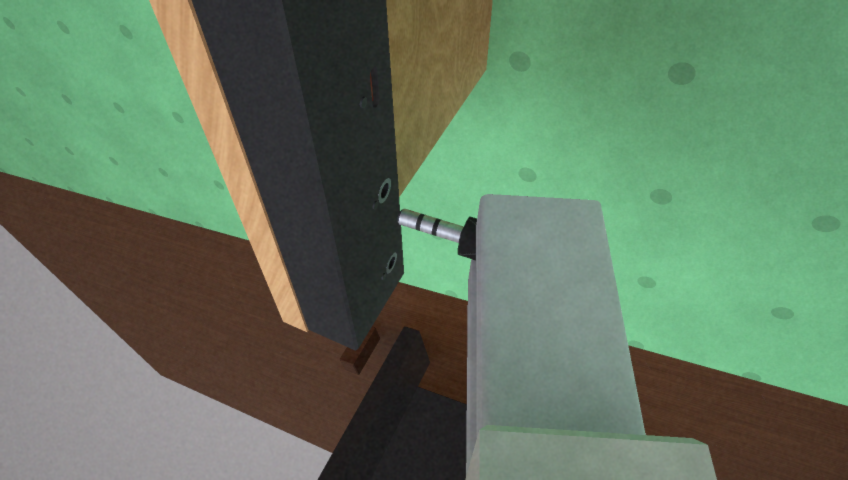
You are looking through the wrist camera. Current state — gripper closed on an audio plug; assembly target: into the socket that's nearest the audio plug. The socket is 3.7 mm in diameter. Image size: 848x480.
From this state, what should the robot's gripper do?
Swing the audio plug's back end 3 degrees toward the bottom of the picture and 3 degrees nearer to the camera, pivoting on its tip. Move the audio plug 4.0 mm toward the top of the picture and 8.6 mm further from the camera. Then push it straight in.
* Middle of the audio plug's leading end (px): (399, 215)
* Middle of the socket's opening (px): (384, 190)
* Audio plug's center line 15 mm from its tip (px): (468, 237)
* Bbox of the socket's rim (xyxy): [380, 182, 388, 198]
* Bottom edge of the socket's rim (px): (382, 198)
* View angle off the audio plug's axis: 74 degrees
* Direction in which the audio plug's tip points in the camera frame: [-0.93, -0.29, 0.22]
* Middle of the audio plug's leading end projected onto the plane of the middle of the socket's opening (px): (364, 203)
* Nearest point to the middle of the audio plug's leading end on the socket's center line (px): (418, 202)
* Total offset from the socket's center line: 9.5 mm
